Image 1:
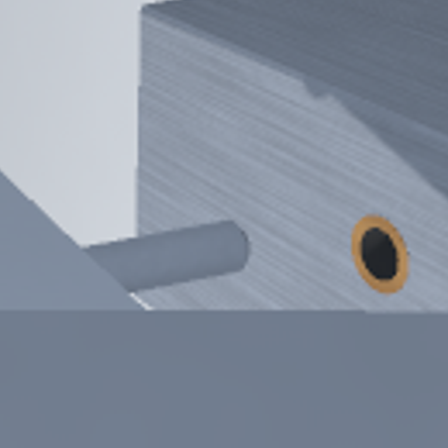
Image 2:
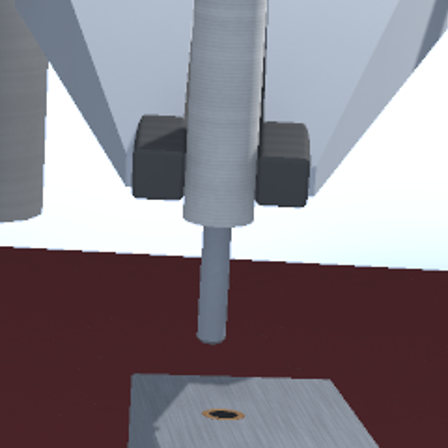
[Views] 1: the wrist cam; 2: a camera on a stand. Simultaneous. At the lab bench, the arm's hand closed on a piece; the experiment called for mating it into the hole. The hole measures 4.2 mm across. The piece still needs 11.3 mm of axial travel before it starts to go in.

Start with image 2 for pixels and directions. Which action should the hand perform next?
Tilt the piece's rear end 5° away from the camera, pivoting on its tip. Move the piece 2.4 mm right and 2.5 mm away from the camera. Then guide it straight in.
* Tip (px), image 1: (239, 244)
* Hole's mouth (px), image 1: (379, 254)
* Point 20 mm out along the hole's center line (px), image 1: (154, 315)
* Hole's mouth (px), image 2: (223, 414)
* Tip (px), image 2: (211, 341)
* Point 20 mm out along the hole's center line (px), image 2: (231, 278)
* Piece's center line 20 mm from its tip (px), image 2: (218, 204)
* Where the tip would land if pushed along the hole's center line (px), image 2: (206, 418)
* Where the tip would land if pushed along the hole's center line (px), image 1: (363, 212)
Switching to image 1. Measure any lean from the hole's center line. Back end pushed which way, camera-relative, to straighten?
Toward the camera.
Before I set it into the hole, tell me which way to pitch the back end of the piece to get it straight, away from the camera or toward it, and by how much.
Toward the camera by 4°
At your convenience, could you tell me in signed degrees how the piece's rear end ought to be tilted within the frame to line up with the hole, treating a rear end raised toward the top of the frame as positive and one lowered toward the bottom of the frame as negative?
-4°
